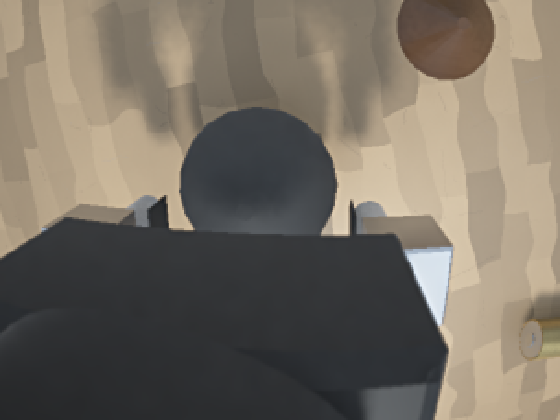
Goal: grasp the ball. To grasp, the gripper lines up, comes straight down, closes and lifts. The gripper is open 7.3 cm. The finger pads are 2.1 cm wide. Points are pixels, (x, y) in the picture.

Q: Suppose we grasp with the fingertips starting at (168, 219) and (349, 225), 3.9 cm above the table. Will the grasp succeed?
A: Yes
